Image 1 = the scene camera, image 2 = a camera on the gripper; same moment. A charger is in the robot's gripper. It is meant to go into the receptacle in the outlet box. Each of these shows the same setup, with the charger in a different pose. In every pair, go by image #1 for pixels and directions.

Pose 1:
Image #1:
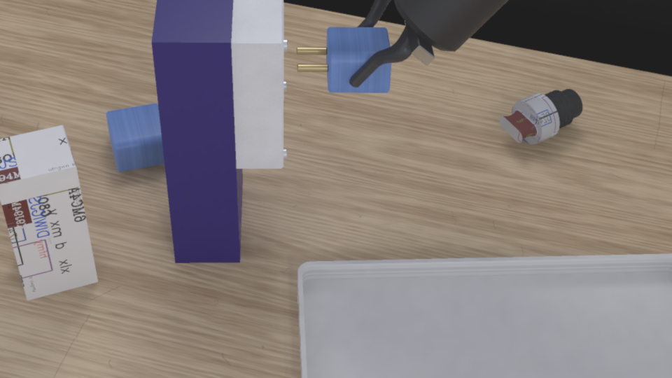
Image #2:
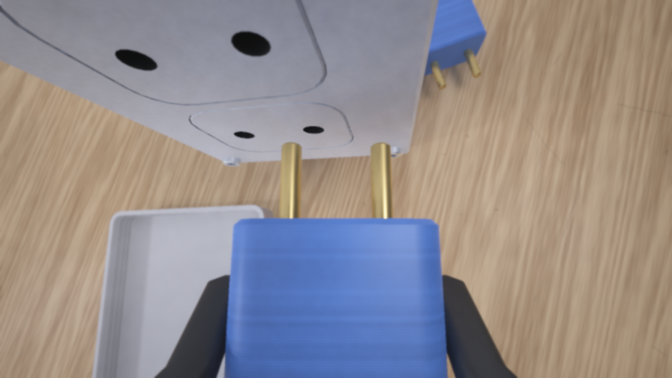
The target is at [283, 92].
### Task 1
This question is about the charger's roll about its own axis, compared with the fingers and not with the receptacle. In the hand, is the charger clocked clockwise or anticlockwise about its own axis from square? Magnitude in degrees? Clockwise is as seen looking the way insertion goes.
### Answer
0.0 degrees
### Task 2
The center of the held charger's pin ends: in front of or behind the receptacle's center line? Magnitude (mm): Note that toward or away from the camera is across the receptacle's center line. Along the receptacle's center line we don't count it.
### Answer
7.5 mm behind
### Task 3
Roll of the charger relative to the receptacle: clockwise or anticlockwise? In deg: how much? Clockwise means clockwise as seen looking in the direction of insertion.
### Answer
11.1 degrees clockwise
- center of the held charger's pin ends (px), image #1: [296, 59]

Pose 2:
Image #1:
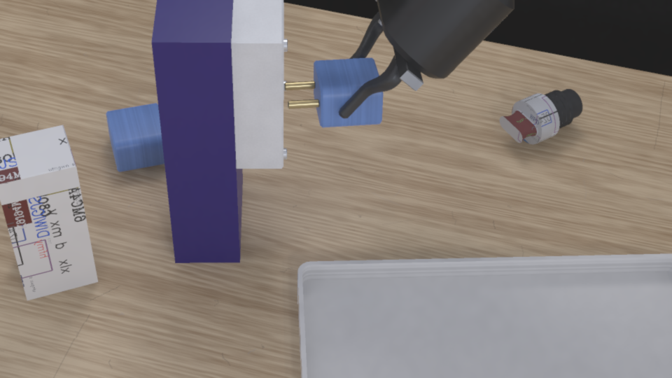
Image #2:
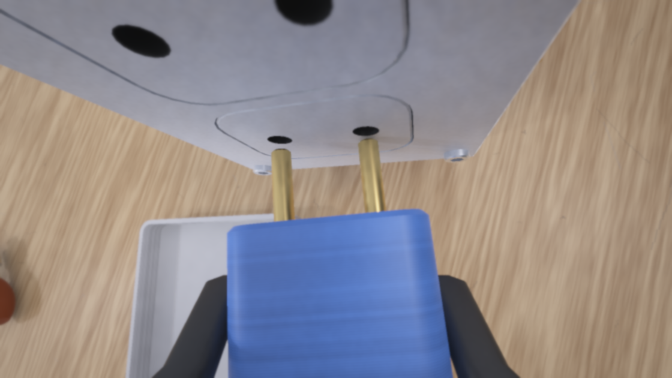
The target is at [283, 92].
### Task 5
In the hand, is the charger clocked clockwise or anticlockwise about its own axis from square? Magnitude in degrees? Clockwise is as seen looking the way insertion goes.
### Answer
5.5 degrees anticlockwise
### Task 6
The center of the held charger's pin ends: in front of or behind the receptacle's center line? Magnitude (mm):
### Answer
1.5 mm behind
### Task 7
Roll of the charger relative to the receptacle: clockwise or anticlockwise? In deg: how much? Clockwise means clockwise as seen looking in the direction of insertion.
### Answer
10.4 degrees clockwise
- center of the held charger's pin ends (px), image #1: [286, 95]

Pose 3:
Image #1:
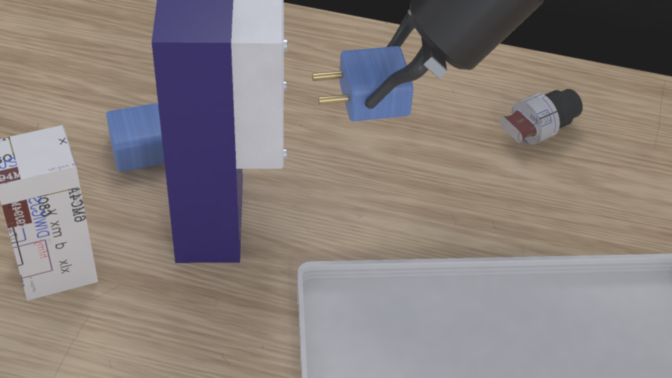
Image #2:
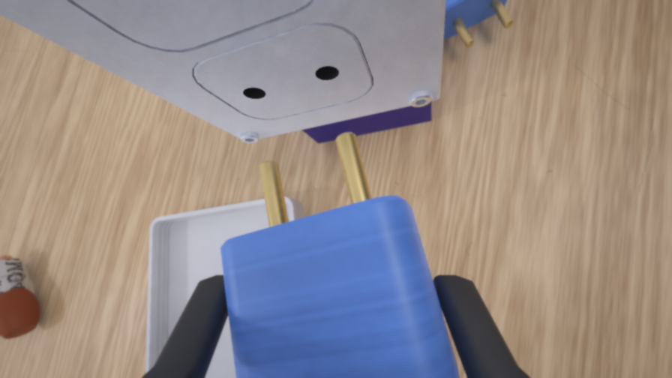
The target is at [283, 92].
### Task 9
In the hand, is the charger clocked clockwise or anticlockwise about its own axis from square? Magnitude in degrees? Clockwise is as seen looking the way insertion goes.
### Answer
19.3 degrees anticlockwise
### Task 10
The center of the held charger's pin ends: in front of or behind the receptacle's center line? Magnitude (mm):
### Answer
2.3 mm behind
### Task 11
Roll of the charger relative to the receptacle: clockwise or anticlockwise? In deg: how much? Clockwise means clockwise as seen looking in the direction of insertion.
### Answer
0.4 degrees anticlockwise
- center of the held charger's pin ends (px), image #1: [315, 89]

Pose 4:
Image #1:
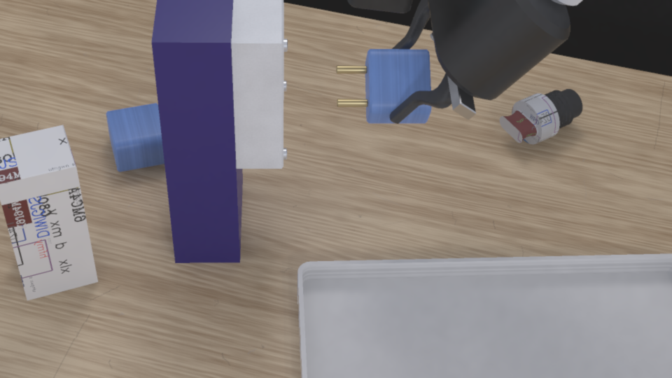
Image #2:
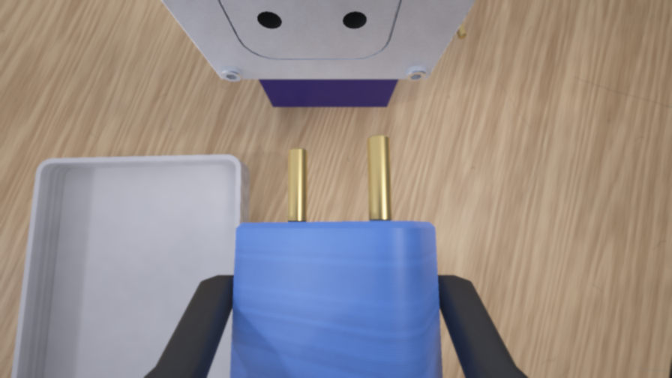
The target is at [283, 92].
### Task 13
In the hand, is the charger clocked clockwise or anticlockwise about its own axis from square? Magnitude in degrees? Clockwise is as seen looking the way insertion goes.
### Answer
27.9 degrees anticlockwise
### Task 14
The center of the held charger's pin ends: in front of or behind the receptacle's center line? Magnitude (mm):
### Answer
4.0 mm behind
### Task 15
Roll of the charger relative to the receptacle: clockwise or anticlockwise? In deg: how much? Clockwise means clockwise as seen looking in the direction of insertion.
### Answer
27.9 degrees anticlockwise
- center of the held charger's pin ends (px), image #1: [336, 86]

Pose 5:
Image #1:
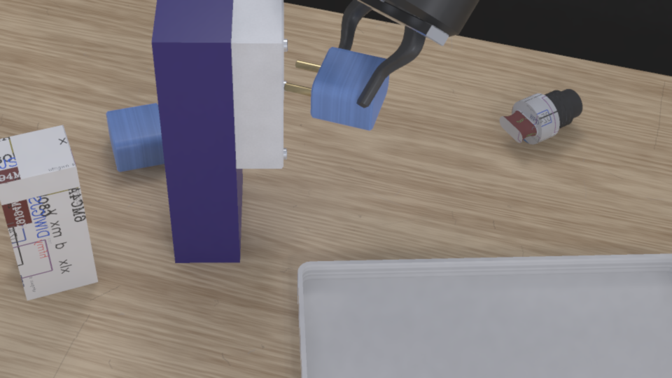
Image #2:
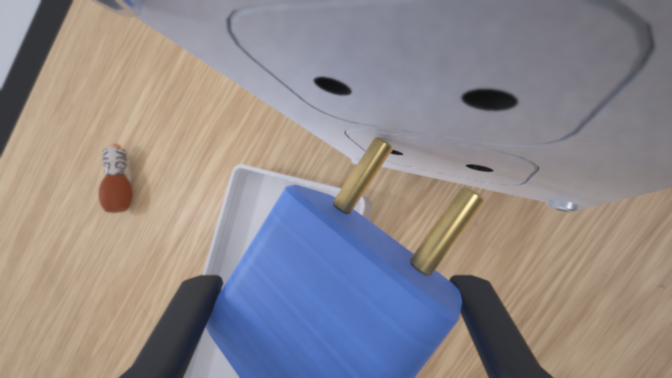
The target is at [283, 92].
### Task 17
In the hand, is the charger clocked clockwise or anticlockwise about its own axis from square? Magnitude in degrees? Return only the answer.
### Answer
30.7 degrees anticlockwise
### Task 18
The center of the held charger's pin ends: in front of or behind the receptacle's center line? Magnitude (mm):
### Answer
6.5 mm in front
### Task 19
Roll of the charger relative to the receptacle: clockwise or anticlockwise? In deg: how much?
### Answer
0.5 degrees anticlockwise
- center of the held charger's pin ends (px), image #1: [290, 74]
